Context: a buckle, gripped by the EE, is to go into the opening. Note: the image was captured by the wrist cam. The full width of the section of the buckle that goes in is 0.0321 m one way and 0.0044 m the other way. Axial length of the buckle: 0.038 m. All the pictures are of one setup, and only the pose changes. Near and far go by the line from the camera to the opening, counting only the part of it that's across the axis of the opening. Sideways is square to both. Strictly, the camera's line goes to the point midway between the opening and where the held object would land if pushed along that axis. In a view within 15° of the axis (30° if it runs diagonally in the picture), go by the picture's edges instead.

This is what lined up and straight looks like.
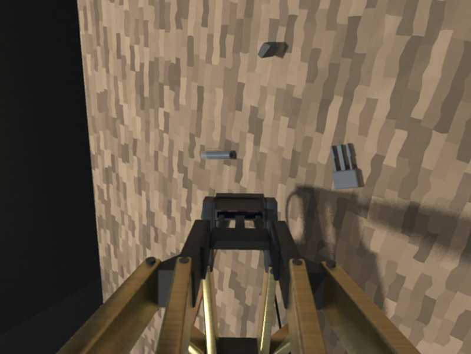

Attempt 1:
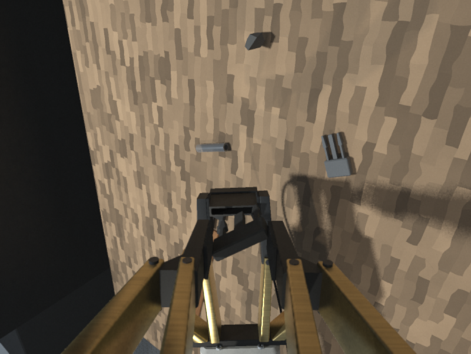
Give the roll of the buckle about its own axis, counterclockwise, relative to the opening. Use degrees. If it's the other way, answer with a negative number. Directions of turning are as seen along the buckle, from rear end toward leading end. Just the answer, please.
26
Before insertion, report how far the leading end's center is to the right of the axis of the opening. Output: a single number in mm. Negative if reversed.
4.6
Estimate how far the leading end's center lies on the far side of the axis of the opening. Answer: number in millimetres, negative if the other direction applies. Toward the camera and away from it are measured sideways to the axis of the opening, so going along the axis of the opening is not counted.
-2.1
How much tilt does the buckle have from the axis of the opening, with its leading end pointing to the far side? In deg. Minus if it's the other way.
-1
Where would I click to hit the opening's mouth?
x=233, y=210
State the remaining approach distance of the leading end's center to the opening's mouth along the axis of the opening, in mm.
11.0 mm

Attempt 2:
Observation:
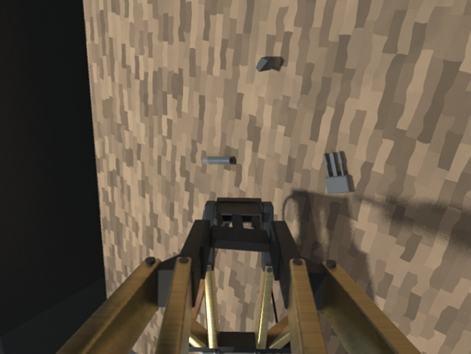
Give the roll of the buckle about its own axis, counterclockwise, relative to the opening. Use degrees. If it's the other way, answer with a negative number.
-7
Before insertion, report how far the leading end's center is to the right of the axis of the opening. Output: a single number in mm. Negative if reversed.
-2.1
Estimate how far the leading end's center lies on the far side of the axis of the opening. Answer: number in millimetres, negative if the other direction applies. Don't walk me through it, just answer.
-11.3
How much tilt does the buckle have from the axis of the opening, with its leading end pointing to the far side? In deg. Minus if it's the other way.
-2
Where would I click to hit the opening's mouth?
x=238, y=218
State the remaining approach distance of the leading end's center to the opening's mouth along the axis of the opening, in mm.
22.1 mm

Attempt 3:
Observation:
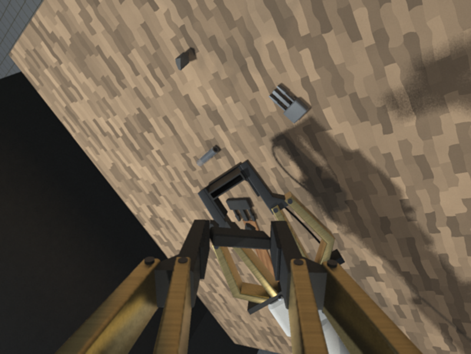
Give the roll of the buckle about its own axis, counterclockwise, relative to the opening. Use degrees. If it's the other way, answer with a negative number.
-44
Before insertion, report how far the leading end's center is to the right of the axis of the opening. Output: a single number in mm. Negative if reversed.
5.4
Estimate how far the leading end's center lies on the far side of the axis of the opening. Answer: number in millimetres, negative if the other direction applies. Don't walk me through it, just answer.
6.6
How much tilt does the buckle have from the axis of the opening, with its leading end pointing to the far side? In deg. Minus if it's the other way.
10
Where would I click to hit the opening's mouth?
x=226, y=186
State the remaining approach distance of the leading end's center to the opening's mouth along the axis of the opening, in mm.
Can't tell exactly from this far: probably 38 to 67 mm. A closer look would help.

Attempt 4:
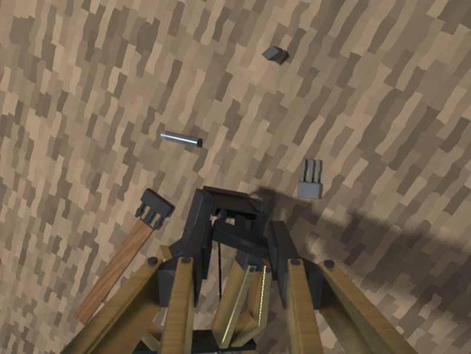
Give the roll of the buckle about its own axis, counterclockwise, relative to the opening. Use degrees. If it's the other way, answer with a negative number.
-4
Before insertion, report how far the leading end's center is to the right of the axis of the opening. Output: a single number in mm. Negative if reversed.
0.4
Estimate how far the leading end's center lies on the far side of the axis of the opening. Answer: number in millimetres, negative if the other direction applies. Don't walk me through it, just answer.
-0.1
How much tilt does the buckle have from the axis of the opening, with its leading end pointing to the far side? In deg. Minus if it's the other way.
16
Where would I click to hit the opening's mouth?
x=236, y=214
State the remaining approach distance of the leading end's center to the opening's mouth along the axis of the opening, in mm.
5.9 mm

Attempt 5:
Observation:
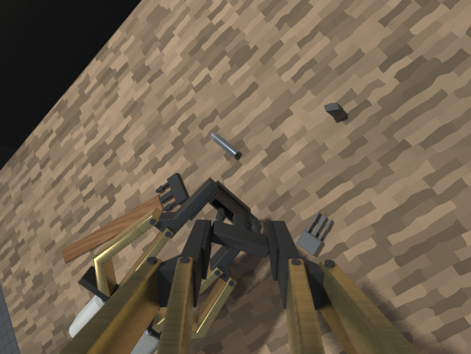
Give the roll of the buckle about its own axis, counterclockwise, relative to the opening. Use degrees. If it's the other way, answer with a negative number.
23
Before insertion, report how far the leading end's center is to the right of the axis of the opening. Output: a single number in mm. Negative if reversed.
6.3
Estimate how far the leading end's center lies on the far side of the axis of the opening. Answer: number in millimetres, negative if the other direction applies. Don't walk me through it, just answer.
-6.6
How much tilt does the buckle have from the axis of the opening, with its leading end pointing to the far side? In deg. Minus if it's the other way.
-2
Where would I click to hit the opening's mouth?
x=229, y=214
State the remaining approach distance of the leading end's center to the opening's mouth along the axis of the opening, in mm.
18.1 mm

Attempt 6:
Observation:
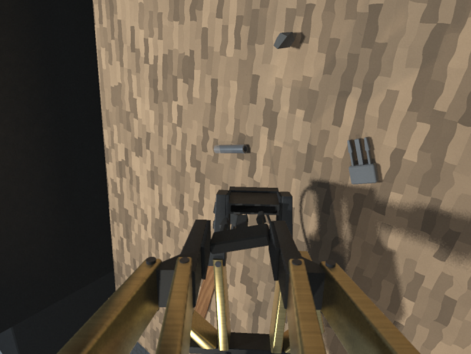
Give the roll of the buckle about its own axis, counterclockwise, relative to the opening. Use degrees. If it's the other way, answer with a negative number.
14
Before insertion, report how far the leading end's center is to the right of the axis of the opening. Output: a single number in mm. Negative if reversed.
-7.2
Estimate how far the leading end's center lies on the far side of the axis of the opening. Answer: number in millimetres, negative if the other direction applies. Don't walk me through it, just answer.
5.2
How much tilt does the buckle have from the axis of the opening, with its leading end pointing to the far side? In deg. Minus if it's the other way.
-1
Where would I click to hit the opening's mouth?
x=253, y=209
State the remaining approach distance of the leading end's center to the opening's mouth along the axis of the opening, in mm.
2.7 mm

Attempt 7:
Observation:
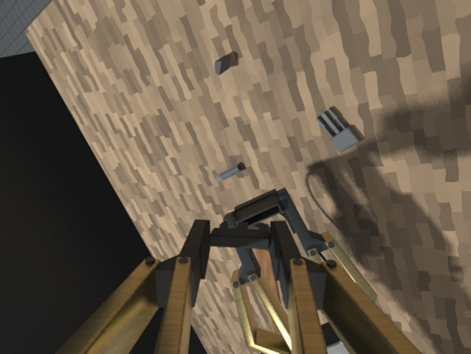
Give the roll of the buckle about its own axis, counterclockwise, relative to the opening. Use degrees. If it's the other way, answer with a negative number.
-27
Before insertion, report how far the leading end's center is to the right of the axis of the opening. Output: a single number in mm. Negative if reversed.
-11.8
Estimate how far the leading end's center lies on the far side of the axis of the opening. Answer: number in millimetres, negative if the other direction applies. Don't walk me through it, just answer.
-1.7
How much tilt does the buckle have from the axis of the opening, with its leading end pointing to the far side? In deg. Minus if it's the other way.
8
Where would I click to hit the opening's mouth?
x=259, y=217
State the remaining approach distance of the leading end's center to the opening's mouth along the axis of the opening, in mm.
17.2 mm
